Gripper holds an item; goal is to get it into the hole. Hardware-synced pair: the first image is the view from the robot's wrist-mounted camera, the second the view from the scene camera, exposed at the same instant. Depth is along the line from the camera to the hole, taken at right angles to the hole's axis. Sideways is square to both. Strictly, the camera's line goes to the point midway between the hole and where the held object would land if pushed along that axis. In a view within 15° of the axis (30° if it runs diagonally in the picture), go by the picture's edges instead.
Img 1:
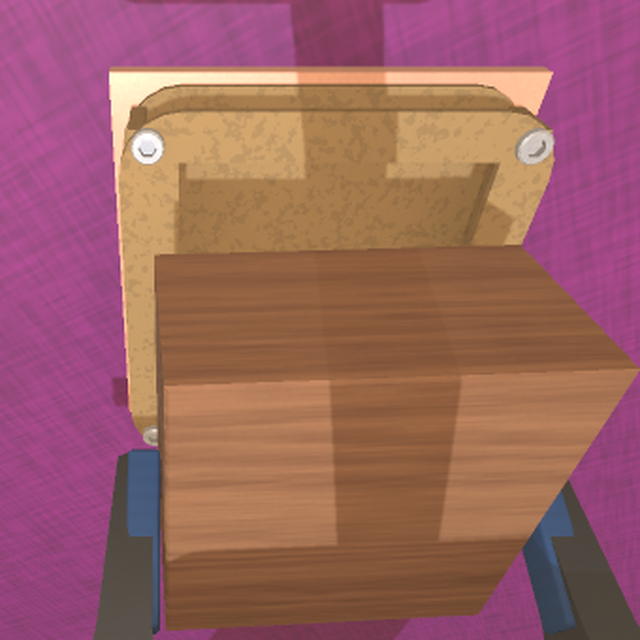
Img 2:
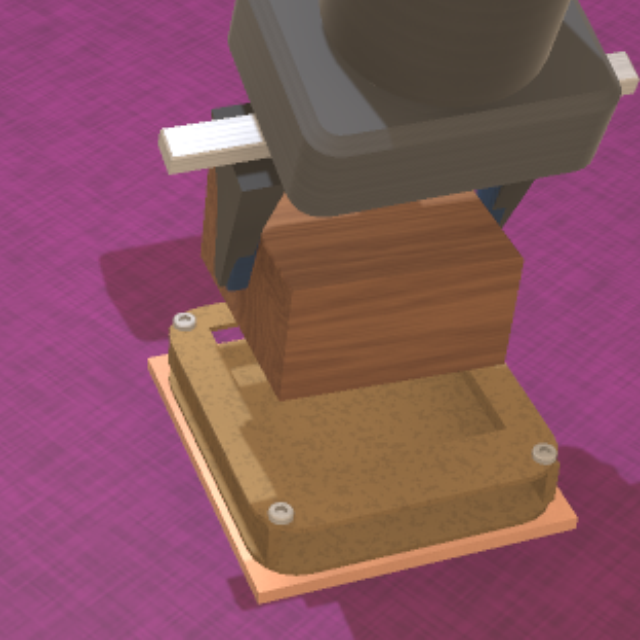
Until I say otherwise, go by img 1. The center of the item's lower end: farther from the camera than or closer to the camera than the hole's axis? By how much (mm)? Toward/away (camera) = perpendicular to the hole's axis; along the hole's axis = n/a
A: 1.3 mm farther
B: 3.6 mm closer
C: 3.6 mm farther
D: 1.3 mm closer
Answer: A
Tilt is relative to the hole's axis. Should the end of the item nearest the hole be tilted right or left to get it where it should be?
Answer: right
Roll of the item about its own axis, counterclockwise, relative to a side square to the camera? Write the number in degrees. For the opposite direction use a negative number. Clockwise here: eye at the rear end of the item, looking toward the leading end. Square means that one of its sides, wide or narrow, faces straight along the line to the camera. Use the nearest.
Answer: -22
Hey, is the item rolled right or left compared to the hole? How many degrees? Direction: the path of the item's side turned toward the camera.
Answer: 0°
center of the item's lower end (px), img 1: x=310, y=388
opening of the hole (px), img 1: x=314, y=299
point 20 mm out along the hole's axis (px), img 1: x=332, y=359
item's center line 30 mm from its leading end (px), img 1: x=354, y=519
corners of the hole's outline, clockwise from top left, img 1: x=179, y=162, x=500, y=162, x=413, y=400, x=176, y=400
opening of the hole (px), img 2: x=354, y=376
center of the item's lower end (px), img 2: x=348, y=310
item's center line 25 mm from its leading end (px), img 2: x=360, y=225
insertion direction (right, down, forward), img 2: [-0.04, 0.82, 0.57]
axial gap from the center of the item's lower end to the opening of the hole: 24.8 mm
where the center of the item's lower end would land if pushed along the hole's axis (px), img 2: x=342, y=388
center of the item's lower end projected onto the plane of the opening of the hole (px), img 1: x=291, y=311
